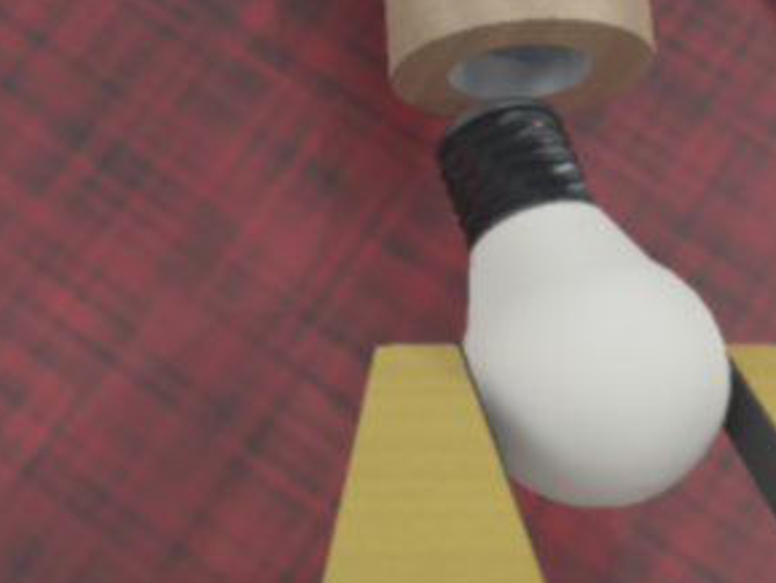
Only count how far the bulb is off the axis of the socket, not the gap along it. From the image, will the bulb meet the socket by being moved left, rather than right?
No
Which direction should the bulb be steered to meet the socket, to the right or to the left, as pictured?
It should be steered to the right.
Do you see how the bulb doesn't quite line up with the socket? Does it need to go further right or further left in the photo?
It needs to go further right.
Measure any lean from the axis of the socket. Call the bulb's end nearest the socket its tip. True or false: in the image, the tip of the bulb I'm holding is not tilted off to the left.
False
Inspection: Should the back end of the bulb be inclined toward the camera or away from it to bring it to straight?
The back end should be inclined 13.0° away from the camera.
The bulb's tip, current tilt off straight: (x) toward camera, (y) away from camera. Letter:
y
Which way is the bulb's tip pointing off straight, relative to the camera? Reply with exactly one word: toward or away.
away
